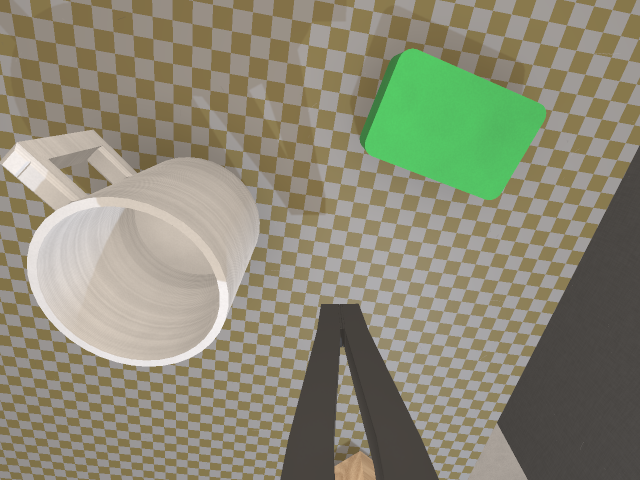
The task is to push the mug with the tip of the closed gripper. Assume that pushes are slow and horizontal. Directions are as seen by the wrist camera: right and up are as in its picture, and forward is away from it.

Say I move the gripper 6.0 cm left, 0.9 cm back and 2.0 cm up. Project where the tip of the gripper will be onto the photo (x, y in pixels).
(215, 274)

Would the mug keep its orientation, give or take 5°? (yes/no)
yes
